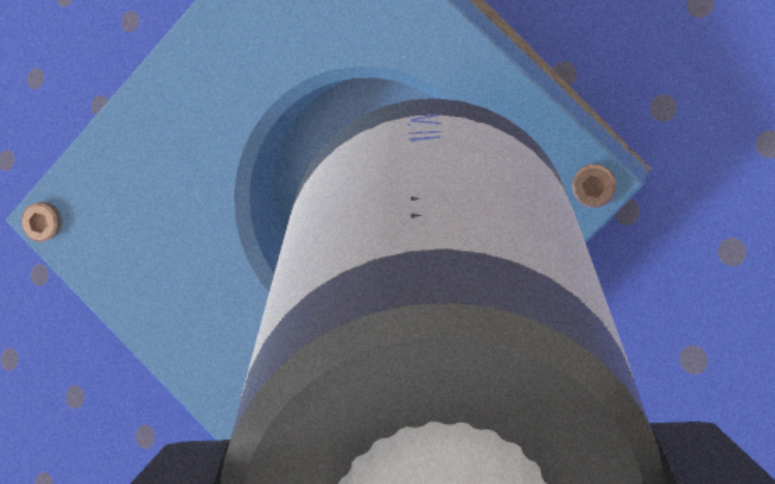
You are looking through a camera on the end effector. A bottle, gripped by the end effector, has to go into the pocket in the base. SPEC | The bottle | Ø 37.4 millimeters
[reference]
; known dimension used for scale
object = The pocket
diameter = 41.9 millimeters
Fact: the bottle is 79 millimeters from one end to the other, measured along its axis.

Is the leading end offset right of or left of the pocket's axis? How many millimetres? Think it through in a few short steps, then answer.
Leading end at [431, 228], pocket at [365, 204]
Gap along the axis ≈ 35.1 mm
Pushed straight in, it lands at [474, 190]
Its miss has a component of 109.2 px right
Scale that way ≈ 5.97 px/mm
Offset = 109.2 / 5.97 = 18.3 mm
=> right, 18.3 mm

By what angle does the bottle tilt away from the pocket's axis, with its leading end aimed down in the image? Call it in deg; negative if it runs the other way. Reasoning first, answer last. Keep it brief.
Leading end at [431, 228]
50 mm back along its center line: [439, 420]
If it were straight, that would be at [326, 322]
The difference has a component of 96.9 px down in the image
At about 10.38 px/mm, that's 96.9 / 10.38 = 9.3 mm
Its tail end leans asin(9.3 / 50) = 11° that way, so its leading end points up in the image
=> -11

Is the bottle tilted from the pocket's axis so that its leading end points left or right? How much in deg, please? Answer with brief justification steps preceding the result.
Leading end at [431, 228]
50 mm back along its center line: [439, 420]
If it were straight, that would be at [326, 322]
The difference has a component of 107.8 px right
At about 10.24 px/mm, that's 107.8 / 10.24 = 10.5 mm
Its tail end leans asin(10.5 / 50) = 12° that way, so its leading end points left
=> left, 12 degrees

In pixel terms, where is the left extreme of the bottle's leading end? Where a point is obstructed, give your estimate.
[307, 233]

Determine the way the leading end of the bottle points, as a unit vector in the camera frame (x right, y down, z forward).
[-0.01, -0.24, 0.97]

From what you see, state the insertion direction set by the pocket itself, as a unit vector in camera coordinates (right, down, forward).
[0.21, -0.05, 0.98]
